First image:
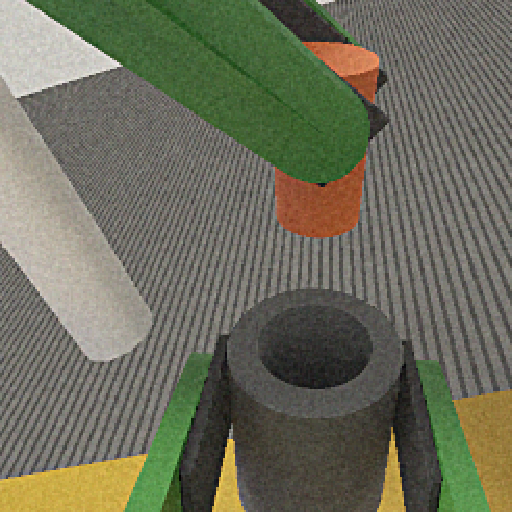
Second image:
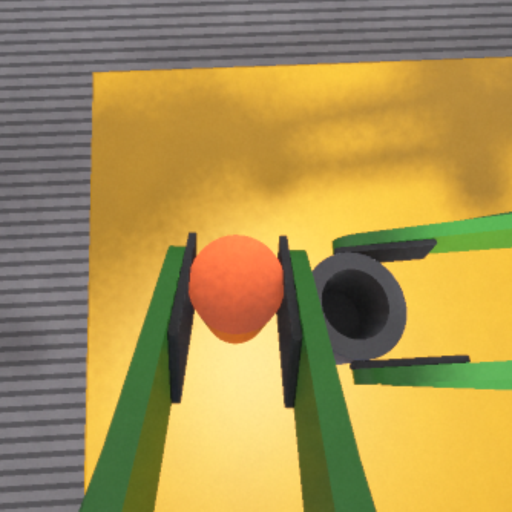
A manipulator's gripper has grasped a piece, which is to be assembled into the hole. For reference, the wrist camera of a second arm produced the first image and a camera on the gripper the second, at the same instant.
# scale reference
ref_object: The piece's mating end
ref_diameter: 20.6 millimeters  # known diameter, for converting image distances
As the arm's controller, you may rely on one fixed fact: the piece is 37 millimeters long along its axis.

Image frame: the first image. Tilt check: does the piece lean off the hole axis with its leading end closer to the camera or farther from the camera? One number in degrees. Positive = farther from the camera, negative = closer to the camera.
1
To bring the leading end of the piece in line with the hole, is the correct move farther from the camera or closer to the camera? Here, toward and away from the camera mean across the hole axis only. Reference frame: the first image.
Closer
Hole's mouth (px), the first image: [315, 343]
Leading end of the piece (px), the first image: [317, 214]
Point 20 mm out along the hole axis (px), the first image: [318, 255]
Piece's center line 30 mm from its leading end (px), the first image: [322, 92]
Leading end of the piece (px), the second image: [235, 308]
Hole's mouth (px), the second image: [355, 303]
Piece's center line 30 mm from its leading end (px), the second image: [236, 288]
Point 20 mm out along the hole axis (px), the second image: [373, 291]
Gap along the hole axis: 0.42 cm
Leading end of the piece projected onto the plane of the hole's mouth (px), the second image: [235, 310]
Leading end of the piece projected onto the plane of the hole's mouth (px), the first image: [316, 228]
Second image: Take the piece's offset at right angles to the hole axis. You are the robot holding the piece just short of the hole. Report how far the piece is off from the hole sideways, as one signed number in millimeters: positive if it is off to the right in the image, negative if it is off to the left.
-37.5 mm
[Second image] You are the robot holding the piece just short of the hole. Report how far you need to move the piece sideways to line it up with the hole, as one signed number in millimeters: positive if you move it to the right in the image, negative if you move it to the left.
+37.5 mm
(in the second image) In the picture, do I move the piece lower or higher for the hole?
Move it higher in the picture.
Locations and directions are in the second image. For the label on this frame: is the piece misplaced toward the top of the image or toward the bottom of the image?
Bottom
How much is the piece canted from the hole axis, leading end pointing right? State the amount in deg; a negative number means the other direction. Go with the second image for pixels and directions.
-1
